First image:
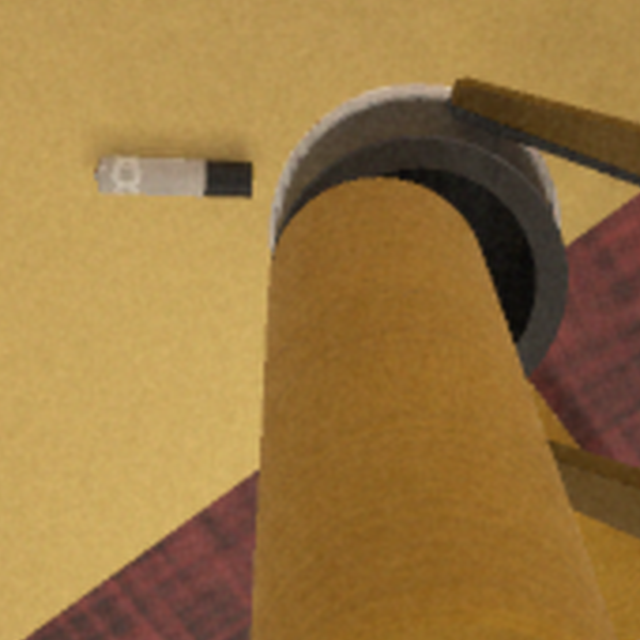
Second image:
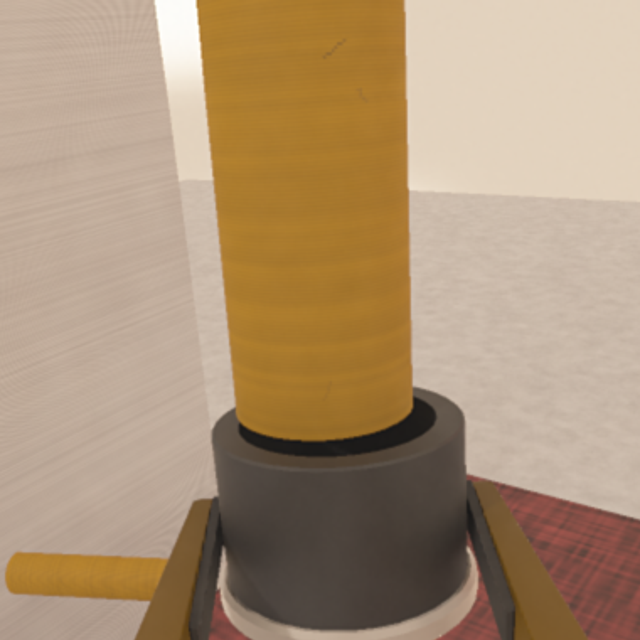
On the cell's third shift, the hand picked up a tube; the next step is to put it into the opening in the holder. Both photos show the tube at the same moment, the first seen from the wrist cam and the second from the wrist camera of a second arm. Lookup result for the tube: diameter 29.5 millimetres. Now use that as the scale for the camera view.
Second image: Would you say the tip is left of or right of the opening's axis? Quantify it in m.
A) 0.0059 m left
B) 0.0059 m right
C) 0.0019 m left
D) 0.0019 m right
C
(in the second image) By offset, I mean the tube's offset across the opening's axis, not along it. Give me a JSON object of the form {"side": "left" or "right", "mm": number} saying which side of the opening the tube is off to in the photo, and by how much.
{"side": "left", "mm": 1.9}
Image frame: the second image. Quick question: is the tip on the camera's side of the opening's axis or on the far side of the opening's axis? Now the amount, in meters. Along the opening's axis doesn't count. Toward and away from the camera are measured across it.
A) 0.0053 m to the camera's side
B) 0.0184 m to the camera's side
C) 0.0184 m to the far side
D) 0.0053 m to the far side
D
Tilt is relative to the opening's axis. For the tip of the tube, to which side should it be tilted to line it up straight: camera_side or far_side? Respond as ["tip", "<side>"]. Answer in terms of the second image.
["tip", "camera_side"]
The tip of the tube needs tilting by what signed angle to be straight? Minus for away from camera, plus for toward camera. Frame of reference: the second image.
+2°
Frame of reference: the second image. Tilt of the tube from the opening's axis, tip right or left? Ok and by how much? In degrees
1° left
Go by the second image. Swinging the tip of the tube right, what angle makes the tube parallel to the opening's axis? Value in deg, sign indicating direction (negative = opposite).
1
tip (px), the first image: (377, 285)
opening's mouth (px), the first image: (418, 285)
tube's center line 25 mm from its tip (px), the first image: (385, 342)
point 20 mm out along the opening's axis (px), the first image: (422, 329)
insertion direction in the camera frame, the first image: [0.01, -0.41, 0.91]
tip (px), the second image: (324, 404)
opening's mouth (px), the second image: (336, 418)
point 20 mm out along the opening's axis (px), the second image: (328, 296)
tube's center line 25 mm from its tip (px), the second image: (315, 256)
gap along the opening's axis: 0.0007 m
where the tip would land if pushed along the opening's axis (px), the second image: (324, 408)
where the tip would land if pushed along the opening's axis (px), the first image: (377, 284)
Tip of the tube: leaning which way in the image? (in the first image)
Left
